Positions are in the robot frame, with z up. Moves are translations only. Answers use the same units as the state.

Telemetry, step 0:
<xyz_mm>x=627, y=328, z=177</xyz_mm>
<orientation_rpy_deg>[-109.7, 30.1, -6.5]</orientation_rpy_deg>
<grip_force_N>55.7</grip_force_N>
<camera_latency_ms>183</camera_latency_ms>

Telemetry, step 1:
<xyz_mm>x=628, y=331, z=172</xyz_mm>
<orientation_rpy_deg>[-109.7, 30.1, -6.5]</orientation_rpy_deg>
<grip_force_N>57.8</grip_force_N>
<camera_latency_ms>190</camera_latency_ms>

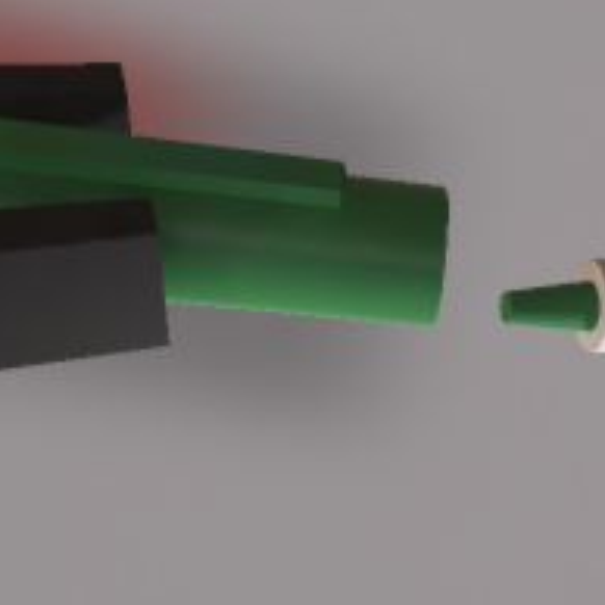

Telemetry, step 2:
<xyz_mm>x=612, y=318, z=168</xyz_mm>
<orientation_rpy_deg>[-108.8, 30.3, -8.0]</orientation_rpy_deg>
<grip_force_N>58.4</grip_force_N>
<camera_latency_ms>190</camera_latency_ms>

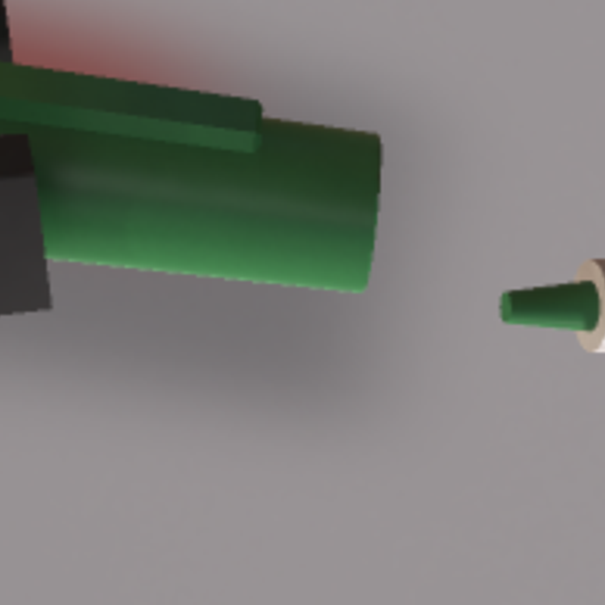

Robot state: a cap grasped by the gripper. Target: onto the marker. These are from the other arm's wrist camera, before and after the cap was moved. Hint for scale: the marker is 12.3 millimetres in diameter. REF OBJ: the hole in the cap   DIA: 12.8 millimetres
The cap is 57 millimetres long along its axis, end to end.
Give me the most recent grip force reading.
58.4 N
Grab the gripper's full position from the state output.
x=612, y=318, z=168
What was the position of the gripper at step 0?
x=627, y=328, z=177
